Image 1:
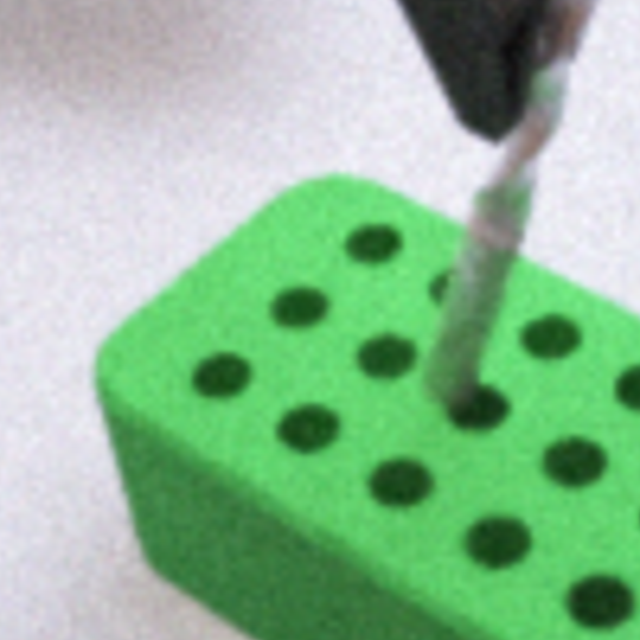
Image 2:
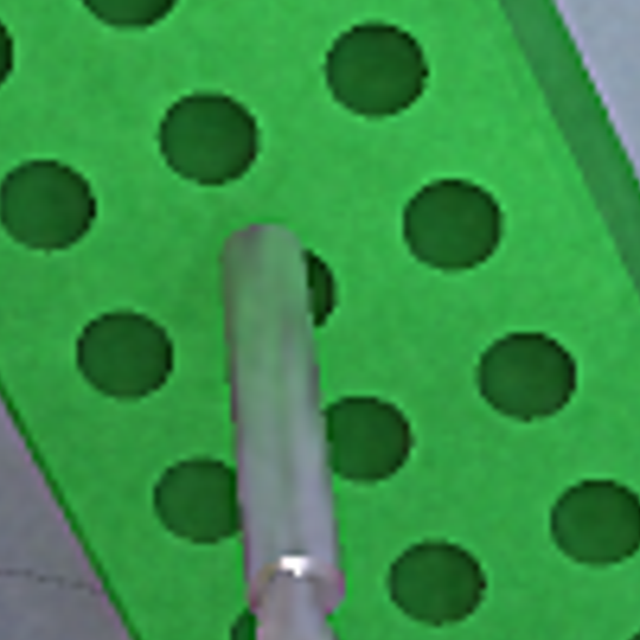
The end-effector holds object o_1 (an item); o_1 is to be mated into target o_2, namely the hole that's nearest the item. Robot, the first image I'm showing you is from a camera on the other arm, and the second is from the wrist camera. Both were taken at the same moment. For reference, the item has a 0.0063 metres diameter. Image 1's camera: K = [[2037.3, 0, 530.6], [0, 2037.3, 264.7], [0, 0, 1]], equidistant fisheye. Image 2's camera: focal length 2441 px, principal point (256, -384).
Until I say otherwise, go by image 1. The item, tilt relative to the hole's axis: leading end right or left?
Left

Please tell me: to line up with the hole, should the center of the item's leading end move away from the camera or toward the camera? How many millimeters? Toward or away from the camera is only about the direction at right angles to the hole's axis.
Toward, 2.8 mm

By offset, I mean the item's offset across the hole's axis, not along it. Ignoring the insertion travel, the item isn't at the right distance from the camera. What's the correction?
Bring it closer to the camera.

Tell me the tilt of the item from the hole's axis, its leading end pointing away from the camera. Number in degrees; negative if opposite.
10

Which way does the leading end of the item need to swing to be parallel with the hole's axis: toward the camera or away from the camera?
Toward

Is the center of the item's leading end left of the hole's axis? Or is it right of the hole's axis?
Left

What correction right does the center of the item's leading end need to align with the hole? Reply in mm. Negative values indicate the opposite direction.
3.1
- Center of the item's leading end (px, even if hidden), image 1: (447, 387)
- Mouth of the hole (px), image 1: (477, 408)
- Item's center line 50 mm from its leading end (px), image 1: (533, 97)
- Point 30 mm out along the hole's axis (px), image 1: (461, 210)
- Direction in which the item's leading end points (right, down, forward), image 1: [-0.19, 0.58, 0.79]
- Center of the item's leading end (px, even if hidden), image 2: (261, 250)
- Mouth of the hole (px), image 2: (286, 291)
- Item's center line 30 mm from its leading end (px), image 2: (295, 585)
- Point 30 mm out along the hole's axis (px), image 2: (263, 537)
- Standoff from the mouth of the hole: 0.8 mm
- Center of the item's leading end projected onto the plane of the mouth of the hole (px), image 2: (261, 244)
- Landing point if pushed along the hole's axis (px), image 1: (448, 392)
